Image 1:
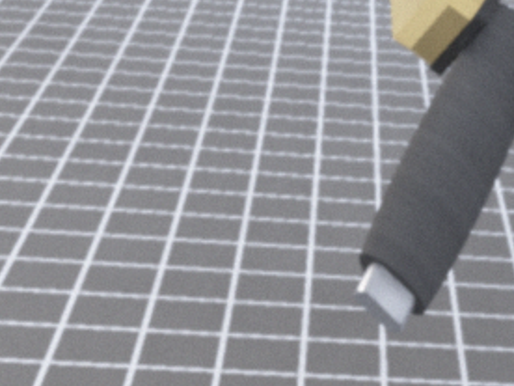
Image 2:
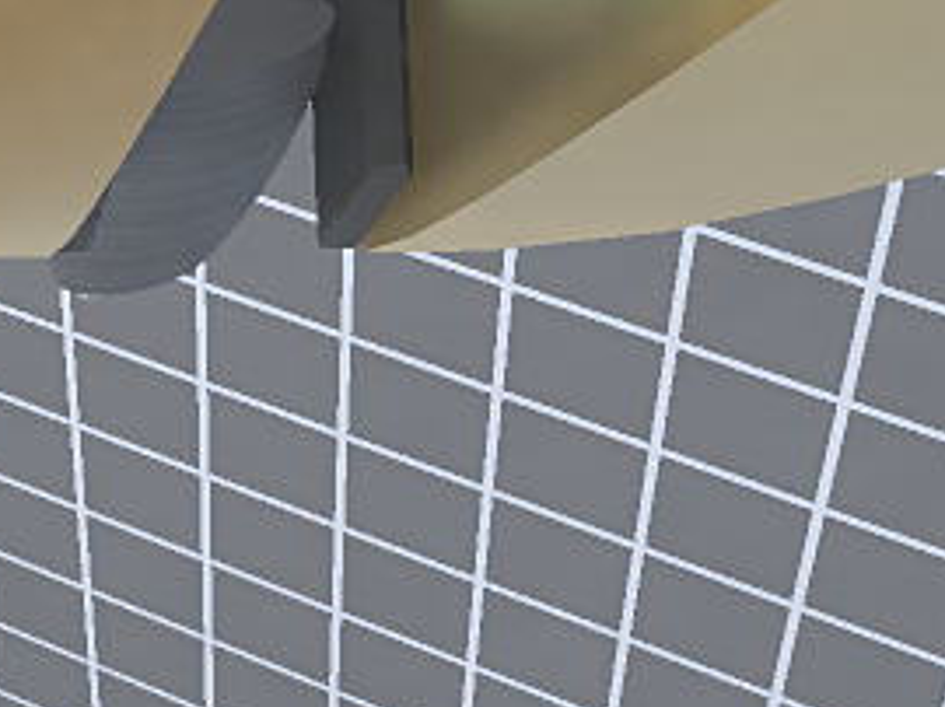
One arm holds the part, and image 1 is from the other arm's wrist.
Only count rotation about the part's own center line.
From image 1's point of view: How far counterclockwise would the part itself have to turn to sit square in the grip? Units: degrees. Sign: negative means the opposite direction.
+11.0
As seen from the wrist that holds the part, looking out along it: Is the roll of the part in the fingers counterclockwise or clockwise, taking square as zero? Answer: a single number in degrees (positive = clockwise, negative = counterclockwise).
-11.0
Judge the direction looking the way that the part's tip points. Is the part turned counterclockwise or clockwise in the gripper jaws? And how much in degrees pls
11.0 deg counterclockwise
